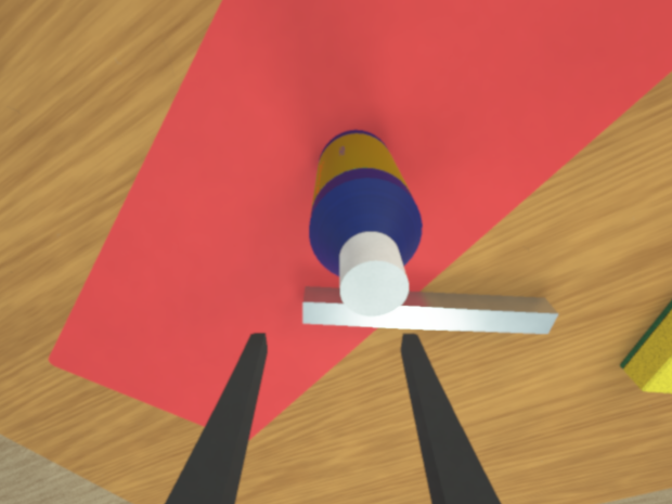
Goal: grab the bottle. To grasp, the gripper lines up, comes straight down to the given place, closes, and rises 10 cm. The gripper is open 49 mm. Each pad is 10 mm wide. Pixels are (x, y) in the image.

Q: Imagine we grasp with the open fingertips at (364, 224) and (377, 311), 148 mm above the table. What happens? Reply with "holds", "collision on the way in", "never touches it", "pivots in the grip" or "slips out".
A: holds
